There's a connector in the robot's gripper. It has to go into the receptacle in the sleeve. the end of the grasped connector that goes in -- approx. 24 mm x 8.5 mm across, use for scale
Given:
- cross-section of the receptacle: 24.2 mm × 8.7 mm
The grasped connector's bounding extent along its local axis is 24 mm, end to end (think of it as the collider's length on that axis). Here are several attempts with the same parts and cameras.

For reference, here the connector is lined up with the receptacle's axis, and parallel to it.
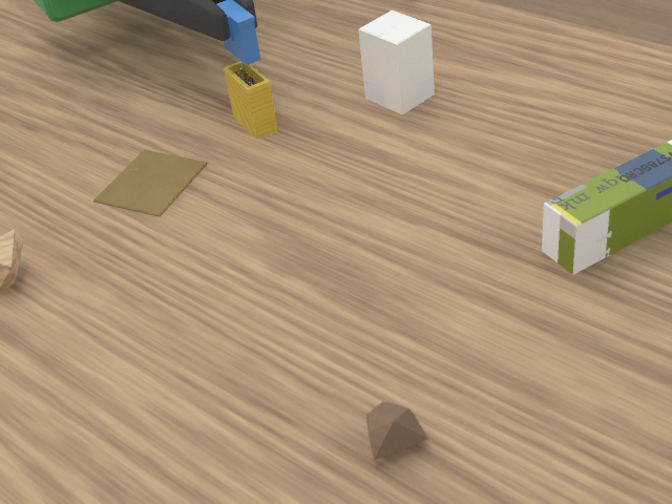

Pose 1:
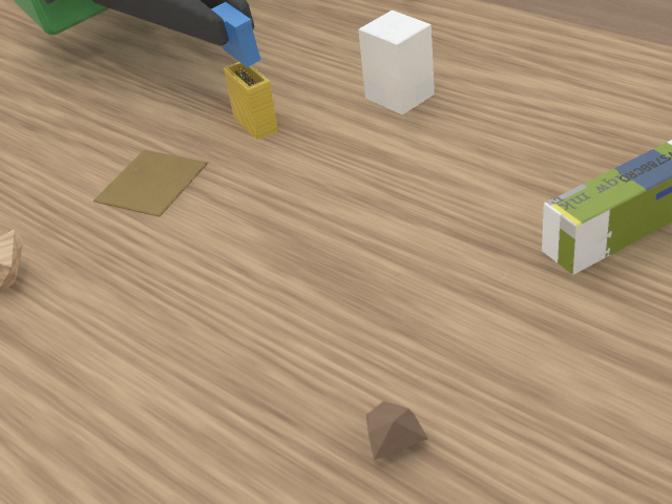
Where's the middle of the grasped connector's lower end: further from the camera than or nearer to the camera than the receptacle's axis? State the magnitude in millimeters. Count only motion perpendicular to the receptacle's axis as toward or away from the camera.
Further, 2.1 mm

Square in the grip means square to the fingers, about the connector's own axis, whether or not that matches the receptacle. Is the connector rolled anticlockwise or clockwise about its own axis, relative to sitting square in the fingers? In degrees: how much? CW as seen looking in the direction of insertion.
0°

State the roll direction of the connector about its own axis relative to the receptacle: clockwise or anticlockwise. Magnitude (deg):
Anticlockwise, 3°

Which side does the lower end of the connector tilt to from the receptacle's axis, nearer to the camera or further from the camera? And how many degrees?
Further, 3°

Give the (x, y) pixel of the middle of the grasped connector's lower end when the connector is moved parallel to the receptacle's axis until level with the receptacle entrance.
(245, 71)

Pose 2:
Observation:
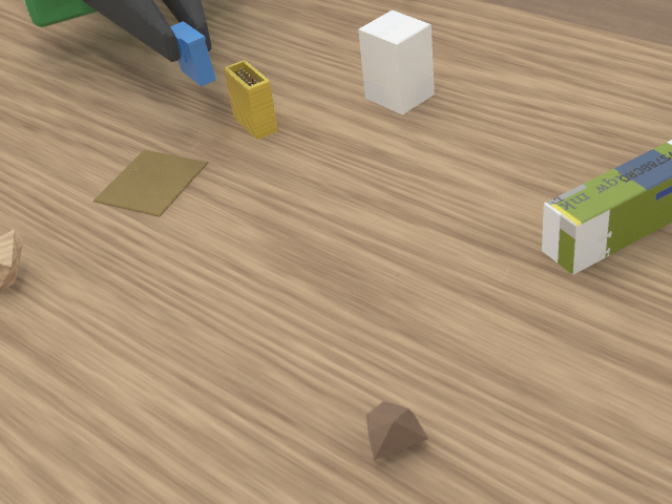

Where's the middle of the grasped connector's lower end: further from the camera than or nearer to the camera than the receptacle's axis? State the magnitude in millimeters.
Nearer, 9.0 mm

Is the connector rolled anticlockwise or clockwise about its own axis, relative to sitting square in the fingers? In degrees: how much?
Anticlockwise, 8°

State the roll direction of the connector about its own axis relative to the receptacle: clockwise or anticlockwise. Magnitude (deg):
Anticlockwise, 1°

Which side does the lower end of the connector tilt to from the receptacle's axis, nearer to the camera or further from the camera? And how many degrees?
Nearer, 3°

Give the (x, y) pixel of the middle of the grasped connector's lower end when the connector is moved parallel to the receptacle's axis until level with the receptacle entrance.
(202, 91)

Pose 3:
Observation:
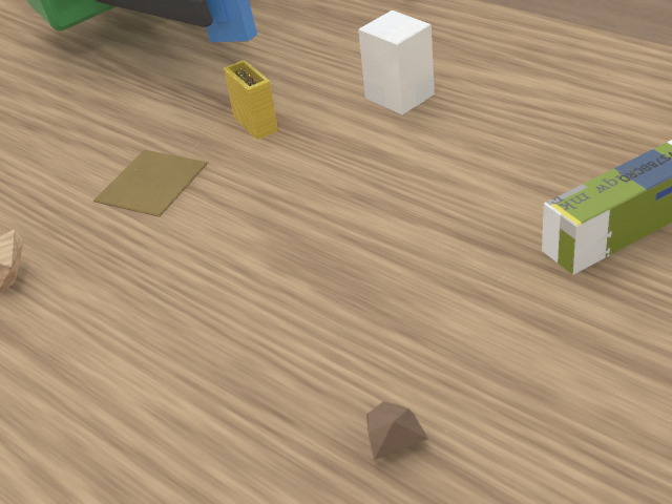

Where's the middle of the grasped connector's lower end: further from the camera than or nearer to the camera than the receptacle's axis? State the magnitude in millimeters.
Further, 7.8 mm

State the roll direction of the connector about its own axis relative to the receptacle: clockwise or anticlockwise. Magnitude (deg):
Anticlockwise, 31°

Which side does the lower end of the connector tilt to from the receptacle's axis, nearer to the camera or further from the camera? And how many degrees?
Nearer, 11°

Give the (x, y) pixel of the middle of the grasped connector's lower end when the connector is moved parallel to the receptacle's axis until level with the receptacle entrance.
(239, 67)
